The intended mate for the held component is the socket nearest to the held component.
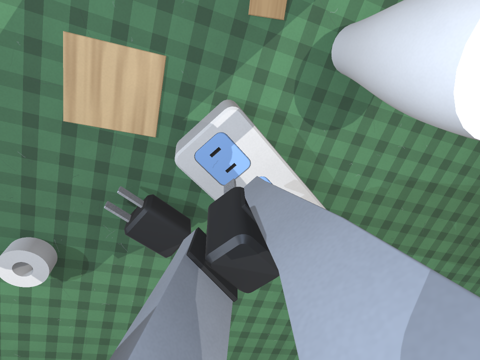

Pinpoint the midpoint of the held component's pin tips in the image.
[238, 190]

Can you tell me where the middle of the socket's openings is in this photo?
[223, 160]

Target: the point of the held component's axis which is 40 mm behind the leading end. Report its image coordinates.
[243, 249]

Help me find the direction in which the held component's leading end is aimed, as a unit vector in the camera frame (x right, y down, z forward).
[-0.06, -0.51, 0.86]

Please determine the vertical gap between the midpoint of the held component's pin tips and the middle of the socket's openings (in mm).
22 mm

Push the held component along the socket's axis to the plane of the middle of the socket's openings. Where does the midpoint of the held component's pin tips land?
[232, 172]

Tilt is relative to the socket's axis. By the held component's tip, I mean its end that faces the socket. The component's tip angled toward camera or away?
toward

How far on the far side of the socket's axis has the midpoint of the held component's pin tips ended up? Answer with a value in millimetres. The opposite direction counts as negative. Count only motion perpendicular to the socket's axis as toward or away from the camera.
9

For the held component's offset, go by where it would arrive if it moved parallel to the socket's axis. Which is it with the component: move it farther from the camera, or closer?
Move it closer to the camera, 9 mm.

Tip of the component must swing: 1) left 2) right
1

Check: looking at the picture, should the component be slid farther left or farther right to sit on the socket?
Farther left

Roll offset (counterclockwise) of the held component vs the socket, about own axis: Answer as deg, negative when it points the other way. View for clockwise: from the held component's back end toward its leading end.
0

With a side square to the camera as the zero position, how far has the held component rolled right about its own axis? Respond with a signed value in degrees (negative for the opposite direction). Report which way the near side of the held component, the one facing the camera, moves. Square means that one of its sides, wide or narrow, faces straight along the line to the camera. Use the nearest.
-35
